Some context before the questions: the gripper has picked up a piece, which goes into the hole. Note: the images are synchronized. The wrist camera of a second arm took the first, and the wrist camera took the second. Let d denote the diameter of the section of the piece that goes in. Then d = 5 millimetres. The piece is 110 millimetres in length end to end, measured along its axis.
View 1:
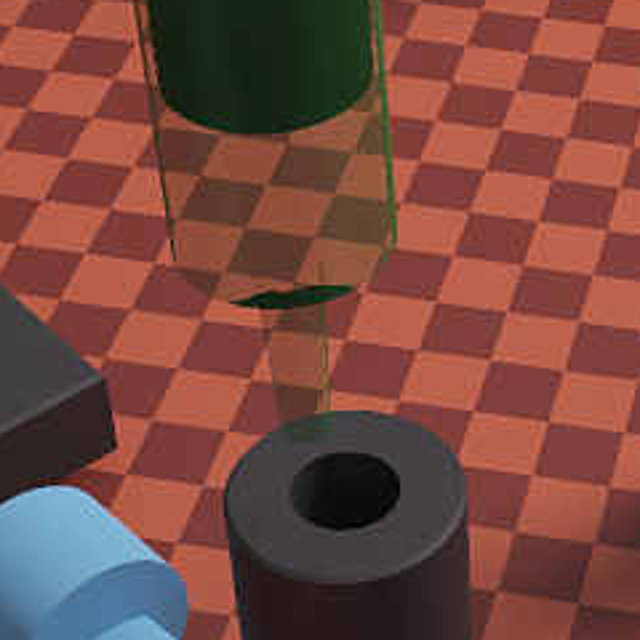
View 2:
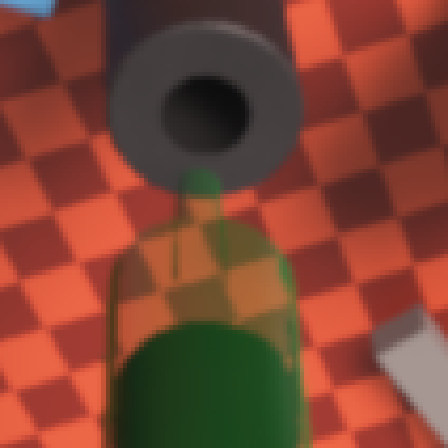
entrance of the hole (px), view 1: (345,490)
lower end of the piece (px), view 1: (306,425)
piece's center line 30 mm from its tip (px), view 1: (270,107)
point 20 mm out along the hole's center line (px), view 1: (329,304)
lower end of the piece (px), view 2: (198,186)
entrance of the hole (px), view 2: (205,115)
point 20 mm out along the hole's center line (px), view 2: (217,228)
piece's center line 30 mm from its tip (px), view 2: (204,374)
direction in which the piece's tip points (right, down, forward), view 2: [-0.09, -0.65, 0.76]
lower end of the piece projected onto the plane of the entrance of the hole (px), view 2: (193,139)
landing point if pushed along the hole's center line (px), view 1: (314,504)

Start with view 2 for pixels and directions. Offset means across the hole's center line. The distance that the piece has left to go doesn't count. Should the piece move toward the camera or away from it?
toward

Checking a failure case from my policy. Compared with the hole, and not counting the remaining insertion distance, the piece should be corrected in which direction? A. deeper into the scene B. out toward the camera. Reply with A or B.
B

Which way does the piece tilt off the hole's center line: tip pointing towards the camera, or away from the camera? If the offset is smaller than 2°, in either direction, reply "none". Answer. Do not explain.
none

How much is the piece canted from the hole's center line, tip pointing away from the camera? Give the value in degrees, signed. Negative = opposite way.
1

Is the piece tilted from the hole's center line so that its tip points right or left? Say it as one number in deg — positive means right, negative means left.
2

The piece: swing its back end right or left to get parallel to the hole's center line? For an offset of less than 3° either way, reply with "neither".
neither

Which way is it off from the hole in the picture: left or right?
Left

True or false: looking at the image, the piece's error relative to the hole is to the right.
False

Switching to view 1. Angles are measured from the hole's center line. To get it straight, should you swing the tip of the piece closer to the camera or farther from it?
farther

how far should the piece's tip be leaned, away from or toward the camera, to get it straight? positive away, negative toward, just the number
+2°

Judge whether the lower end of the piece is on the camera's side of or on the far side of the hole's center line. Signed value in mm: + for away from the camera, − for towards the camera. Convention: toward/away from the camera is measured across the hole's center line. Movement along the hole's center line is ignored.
-1.2

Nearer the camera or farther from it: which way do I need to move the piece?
Farther from it.

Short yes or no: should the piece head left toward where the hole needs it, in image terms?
No

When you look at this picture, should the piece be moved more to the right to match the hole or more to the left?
right
